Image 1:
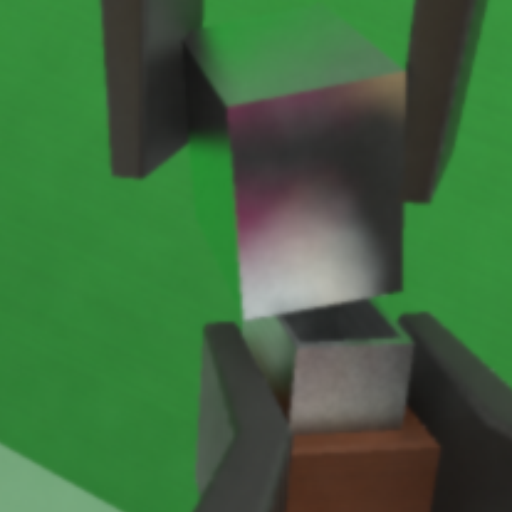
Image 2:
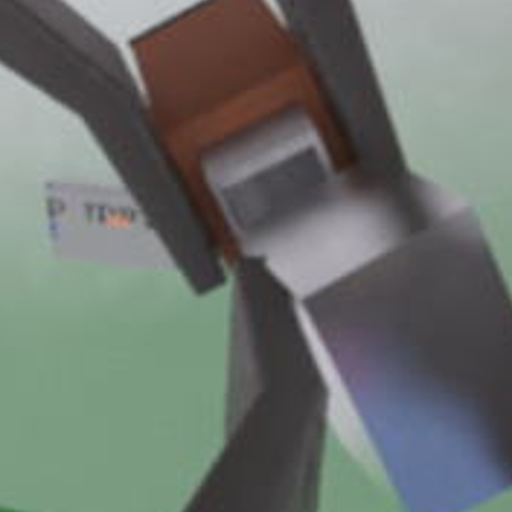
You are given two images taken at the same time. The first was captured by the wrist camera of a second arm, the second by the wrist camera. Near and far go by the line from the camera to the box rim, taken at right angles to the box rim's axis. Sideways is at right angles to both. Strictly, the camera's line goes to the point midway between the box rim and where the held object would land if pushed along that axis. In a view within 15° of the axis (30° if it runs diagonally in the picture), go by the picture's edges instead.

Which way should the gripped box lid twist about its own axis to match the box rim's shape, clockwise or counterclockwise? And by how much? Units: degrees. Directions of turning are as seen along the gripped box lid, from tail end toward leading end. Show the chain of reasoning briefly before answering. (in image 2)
Across its leading end, its midline runs from (287, 338) to (425, 262)
Matched to the box rim, that would run from (287, 339) to (425, 261)
So it's rolled about 0°
Answer: 0°

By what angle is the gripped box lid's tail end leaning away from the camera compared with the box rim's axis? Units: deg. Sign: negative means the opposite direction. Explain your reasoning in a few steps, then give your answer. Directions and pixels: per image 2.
Leading end at (355, 300)
20 mm back along its center line: (422, 358)
If it were straight, that would be at (402, 386)
The difference has a component of 14.8 px toward the camera
At about 8.14 px/mm, that's 14.8 / 8.14 = 1.8 mm
Its tail end leans asin(1.8 / 20) = 5° that way, so its leading end points away from the camera
Answer: -5

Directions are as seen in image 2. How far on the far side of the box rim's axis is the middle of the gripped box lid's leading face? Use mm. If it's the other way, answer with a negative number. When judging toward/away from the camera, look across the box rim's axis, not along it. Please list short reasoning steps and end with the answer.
Image 2: leading end at (355, 300), box rim at (304, 244)
Image 1: leading end at (289, 253), box rim at (323, 304)
Let g be the gap along the axis, d the offset away from image 2's camera, and s the offset to the right in image 2
s ≈ 2.3 mm
In image 2 it looks 8.5 mm out along the axis: 0.46 g + 0.89 d - 0.01 s = 8.5
In image 1 it looks 6.1 mm out along the axis: 0.93 g + 0.35 d - 0.12 s = 6.1
Solving: g = 4.0 mm, d = 7.5 mm
Answer: 7.5

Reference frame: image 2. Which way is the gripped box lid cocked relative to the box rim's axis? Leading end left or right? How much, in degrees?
9° left

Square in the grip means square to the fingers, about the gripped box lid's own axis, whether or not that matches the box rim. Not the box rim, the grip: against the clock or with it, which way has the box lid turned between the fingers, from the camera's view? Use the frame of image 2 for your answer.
against
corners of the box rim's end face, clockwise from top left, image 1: (246, 271), (346, 266), (414, 342), (296, 348)
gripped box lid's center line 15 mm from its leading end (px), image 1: (284, 139)
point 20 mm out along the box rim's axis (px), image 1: (340, 139)
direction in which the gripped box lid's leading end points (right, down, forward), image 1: [0.19, 0.82, 0.54]
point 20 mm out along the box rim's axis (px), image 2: (343, 323)
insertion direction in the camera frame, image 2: [-0.02, -0.49, 0.87]
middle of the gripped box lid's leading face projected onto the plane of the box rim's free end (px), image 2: (347, 285)
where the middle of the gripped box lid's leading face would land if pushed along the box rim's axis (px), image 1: (287, 283)

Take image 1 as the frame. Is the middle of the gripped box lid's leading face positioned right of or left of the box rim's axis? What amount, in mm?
4.6 mm left
